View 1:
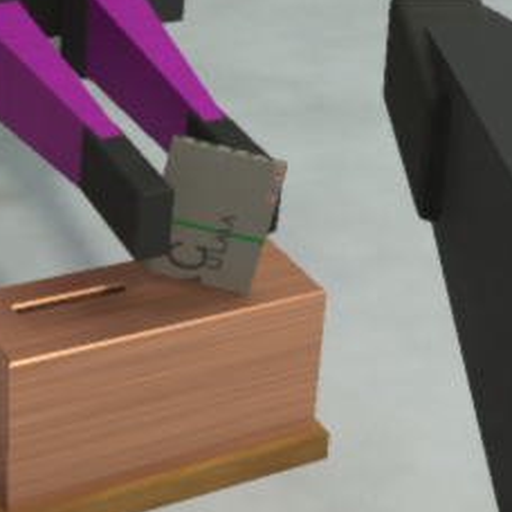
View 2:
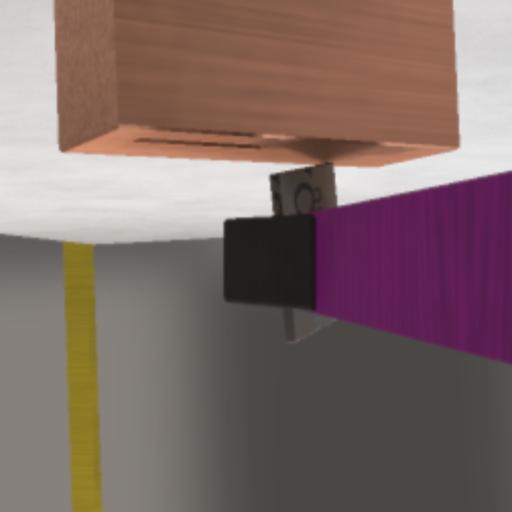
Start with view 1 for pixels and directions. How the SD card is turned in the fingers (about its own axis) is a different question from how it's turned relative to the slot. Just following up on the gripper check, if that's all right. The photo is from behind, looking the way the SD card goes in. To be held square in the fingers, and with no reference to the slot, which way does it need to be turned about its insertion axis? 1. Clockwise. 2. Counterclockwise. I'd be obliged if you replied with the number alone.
2

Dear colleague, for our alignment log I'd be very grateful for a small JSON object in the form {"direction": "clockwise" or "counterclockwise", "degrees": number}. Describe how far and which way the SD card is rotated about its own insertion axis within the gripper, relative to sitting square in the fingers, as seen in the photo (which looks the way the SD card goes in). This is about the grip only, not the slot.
{"direction": "clockwise", "degrees": 29}

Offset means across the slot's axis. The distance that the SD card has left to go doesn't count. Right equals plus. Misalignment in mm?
25.3 mm

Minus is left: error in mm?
25.3 mm

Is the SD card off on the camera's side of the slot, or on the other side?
the other side

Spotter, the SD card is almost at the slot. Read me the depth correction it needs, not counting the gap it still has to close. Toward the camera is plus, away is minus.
+5.3 mm

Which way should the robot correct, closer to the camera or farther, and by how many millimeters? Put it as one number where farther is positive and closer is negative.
-5.3 mm

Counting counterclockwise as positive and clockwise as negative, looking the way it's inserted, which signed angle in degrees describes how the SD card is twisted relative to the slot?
-29°

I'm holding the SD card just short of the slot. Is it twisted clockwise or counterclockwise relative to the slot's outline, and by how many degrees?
Clockwise, 29 degrees.

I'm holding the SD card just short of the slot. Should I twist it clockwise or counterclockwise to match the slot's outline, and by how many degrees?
Counterclockwise, 29 degrees.

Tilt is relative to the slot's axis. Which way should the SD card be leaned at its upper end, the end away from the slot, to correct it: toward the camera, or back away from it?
Back away from it

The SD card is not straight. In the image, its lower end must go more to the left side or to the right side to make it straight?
right

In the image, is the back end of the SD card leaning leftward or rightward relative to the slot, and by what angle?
Rightward, 11°

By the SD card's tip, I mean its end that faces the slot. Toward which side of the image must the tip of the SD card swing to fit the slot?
Right
